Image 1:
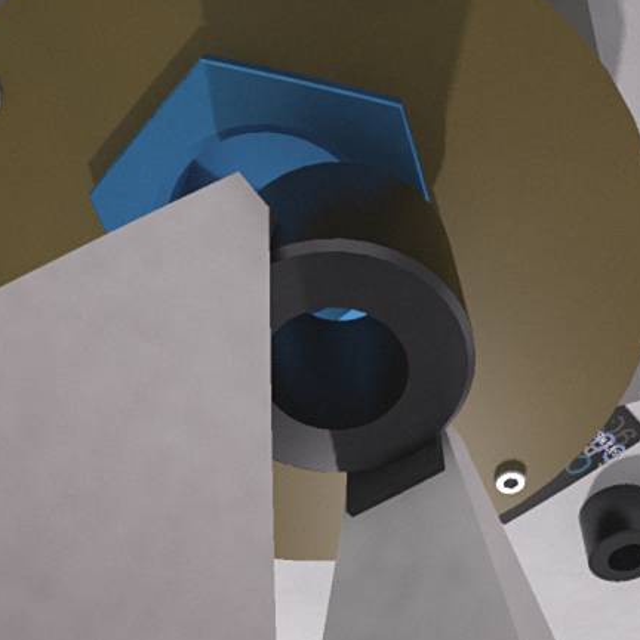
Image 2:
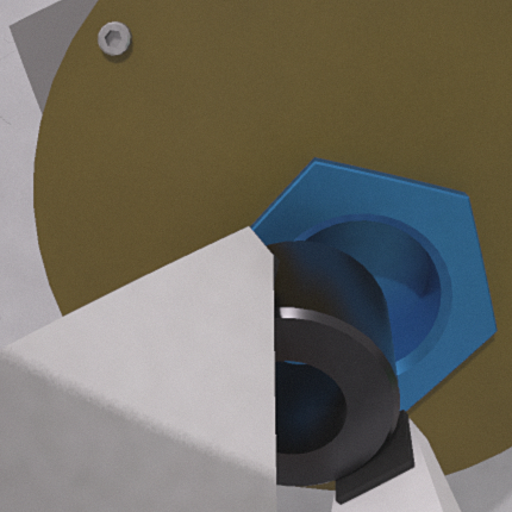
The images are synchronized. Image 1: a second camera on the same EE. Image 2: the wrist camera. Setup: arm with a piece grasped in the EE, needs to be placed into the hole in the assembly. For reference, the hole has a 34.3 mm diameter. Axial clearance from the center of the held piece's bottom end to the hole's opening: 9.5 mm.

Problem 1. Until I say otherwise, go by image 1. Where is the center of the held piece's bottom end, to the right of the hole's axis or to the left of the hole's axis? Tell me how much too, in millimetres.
right, 12.0 mm
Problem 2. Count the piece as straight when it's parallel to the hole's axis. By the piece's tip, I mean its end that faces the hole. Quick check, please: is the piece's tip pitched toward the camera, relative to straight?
No
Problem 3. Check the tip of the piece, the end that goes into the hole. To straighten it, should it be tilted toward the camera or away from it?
Toward the camera
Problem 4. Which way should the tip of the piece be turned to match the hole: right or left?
Right
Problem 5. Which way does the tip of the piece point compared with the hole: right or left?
Left
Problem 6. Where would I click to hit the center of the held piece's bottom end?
[338, 269]
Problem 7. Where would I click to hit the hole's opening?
[266, 237]
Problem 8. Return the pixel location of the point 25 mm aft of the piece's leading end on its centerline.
[334, 362]
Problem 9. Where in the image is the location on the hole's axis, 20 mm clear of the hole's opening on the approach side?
[245, 301]
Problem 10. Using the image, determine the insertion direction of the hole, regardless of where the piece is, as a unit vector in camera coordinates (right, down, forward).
[0.09, -0.48, 0.87]
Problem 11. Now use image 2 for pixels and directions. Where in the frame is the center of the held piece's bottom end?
[299, 324]
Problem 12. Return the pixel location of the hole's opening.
[360, 304]
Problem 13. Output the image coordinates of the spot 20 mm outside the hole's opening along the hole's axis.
[368, 352]
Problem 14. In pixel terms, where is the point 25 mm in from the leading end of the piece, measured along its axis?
[289, 402]
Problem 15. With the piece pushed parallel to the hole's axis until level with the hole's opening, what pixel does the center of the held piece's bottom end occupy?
[299, 303]
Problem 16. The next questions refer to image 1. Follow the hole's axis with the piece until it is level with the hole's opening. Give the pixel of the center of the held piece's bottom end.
[342, 240]
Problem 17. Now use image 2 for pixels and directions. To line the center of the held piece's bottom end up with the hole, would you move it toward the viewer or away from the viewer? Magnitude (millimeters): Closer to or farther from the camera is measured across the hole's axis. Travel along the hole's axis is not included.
away, 1.2 mm
